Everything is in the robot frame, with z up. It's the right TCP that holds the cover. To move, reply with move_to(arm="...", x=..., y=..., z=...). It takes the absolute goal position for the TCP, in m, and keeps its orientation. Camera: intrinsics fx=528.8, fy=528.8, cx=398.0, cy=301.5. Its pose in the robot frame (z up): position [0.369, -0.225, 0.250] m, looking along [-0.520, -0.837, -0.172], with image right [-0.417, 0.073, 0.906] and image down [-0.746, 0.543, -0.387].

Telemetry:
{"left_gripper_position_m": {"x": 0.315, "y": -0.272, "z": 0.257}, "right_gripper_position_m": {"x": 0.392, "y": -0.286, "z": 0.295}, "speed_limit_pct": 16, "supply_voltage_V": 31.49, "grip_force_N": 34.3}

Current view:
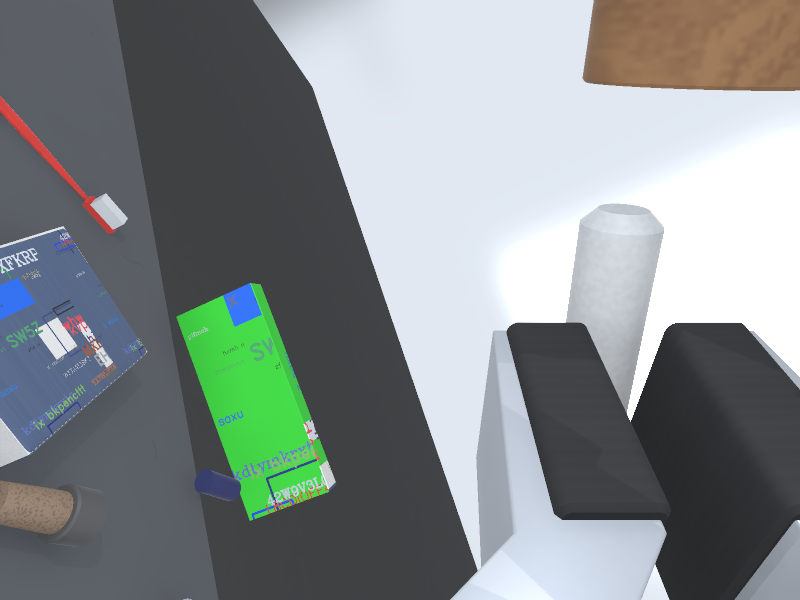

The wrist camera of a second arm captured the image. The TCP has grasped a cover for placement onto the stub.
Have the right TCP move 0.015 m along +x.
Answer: move_to(arm="right", x=0.407, y=-0.286, z=0.295)
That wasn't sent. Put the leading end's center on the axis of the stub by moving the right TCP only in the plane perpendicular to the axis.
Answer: move_to(arm="right", x=0.393, y=-0.289, z=0.292)
